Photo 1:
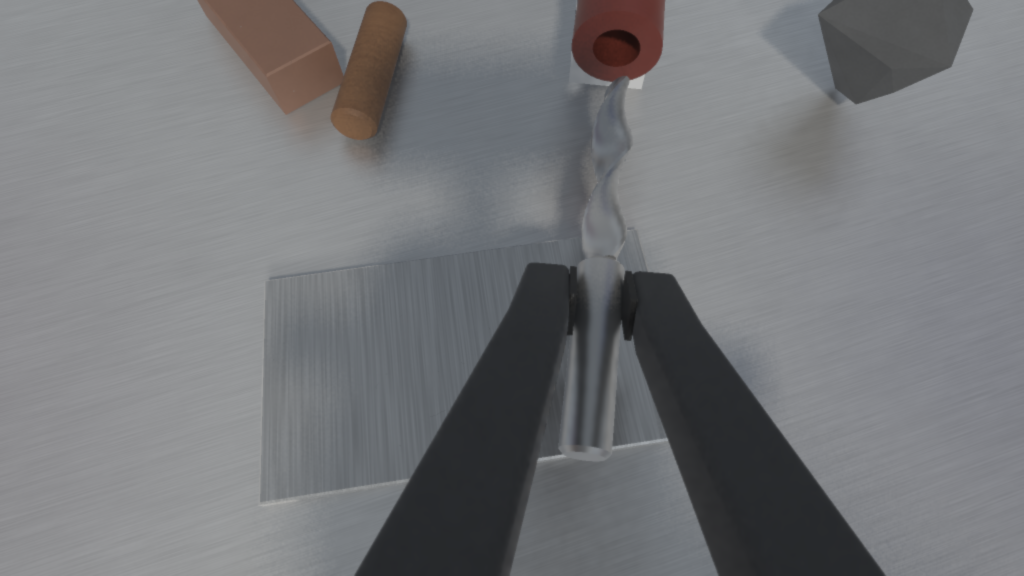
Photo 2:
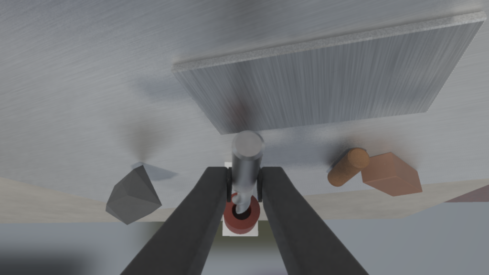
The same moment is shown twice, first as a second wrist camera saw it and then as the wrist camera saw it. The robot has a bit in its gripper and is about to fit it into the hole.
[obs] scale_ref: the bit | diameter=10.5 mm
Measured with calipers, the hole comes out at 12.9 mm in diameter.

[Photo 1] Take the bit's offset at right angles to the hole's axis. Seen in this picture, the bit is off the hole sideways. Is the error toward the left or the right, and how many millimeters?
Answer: Toward the right, 1 mm
